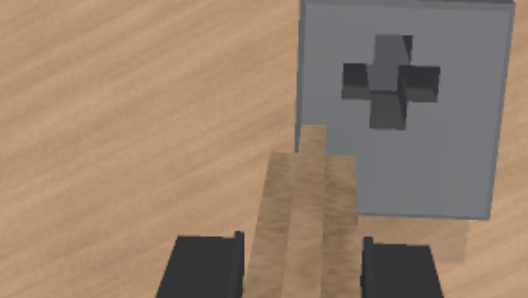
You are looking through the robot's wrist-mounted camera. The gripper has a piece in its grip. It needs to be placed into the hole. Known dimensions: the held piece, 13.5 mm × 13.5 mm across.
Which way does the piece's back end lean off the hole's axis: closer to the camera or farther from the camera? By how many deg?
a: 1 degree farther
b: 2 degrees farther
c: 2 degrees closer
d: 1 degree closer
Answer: c
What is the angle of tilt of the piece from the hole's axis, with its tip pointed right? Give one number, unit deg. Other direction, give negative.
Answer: 0
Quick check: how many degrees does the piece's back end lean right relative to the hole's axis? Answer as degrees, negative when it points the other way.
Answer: 0
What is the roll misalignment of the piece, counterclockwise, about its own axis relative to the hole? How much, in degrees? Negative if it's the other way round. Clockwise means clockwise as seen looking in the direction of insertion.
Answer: 0
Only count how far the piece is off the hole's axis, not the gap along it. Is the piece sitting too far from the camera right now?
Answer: Yes
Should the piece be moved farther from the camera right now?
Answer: No
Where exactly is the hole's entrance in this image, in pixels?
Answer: (390, 83)
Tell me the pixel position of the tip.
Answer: (312, 165)
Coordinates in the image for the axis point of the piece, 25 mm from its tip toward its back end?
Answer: (308, 218)
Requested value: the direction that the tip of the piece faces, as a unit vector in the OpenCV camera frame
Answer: [0.04, -0.41, 0.91]
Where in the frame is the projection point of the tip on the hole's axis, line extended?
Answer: (392, 91)
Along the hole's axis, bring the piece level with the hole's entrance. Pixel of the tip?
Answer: (312, 155)
